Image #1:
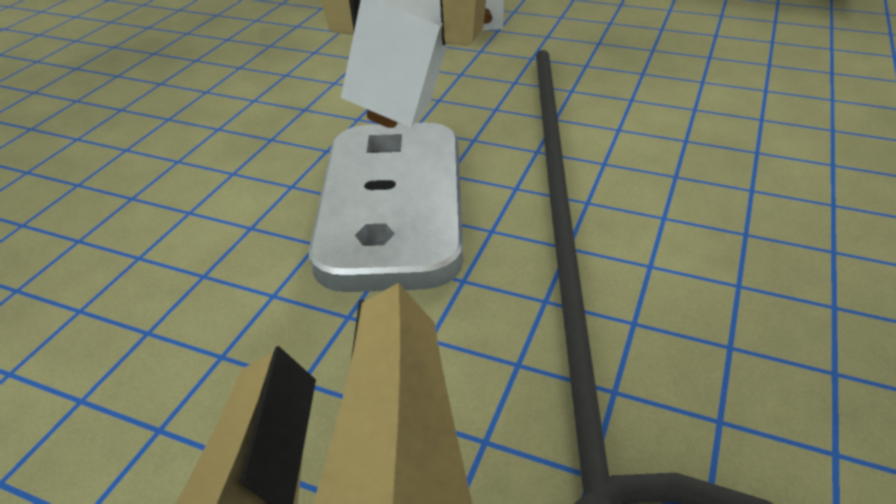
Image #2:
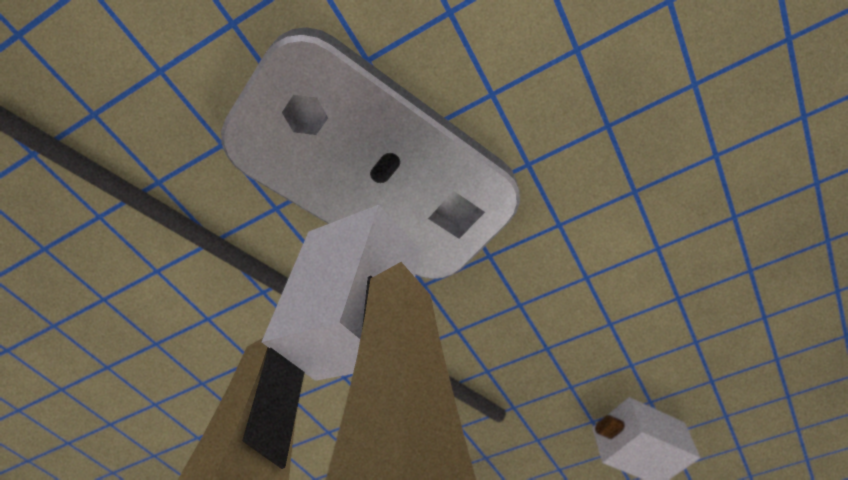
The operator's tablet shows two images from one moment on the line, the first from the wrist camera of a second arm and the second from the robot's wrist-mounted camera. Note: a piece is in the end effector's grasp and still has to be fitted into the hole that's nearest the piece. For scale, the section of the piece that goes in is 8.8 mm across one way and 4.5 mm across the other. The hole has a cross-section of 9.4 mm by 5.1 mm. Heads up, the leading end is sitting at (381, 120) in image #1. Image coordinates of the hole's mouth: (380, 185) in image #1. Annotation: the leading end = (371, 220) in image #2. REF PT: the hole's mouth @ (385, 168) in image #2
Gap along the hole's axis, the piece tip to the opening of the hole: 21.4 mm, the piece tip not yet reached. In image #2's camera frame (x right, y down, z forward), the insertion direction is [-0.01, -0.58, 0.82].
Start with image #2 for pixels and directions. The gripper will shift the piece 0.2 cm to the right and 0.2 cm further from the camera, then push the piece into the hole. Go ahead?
Not yet. That move goes the wrong way. Swing the piece's back end 9° to the right and 16° nearer to the camera, pivoting on its leading end. Roll it 19° anticlockwise, as seen from its back end. Shift the piece 0.2 cm to the right and 0.2 cm nearer to the camera. Then push it straight in.
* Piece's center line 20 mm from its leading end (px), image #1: (398, 53)
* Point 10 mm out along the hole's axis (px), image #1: (376, 155)
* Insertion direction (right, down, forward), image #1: [0.04, 0.76, 0.65]
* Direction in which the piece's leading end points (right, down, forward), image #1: [-0.27, 0.73, 0.62]
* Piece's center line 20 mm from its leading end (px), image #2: (346, 293)
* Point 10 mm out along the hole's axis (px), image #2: (383, 188)
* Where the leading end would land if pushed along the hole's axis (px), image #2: (377, 174)
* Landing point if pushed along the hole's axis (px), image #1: (388, 185)
